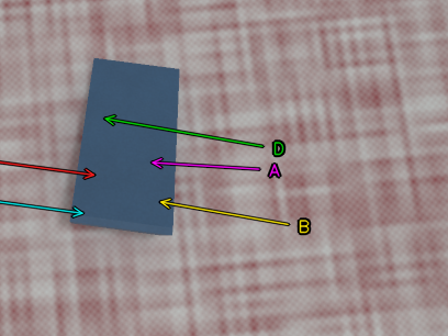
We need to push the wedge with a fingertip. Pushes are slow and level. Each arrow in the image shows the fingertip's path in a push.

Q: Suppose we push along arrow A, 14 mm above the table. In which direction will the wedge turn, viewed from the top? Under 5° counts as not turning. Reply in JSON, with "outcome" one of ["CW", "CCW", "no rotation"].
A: {"outcome": "no rotation"}
